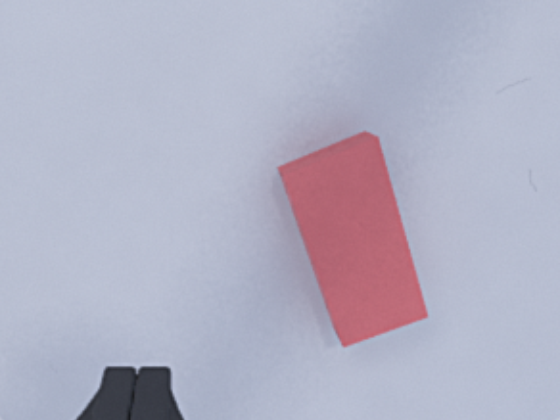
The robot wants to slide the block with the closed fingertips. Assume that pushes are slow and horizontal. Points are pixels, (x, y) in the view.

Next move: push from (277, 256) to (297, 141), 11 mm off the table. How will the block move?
It slides, and turns clockwise by about 15° (seen from above).

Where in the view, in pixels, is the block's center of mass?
(353, 243)
